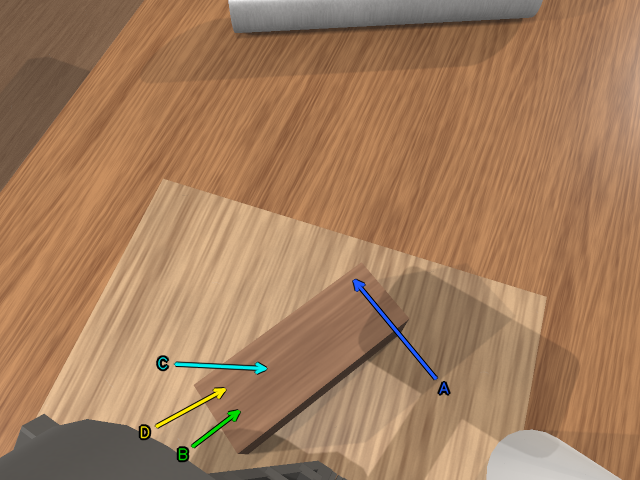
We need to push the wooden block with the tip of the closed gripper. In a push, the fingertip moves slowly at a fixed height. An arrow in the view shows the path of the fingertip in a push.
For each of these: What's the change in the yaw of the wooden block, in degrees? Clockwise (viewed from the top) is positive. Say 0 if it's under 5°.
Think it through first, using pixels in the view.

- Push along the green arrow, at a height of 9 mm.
Center of mass: [305, 357]
Path: [193, 446] to [238, 411]
The line of the push goes through the center of mass.
That leaves almost no lever to turn it.
Answer: 0
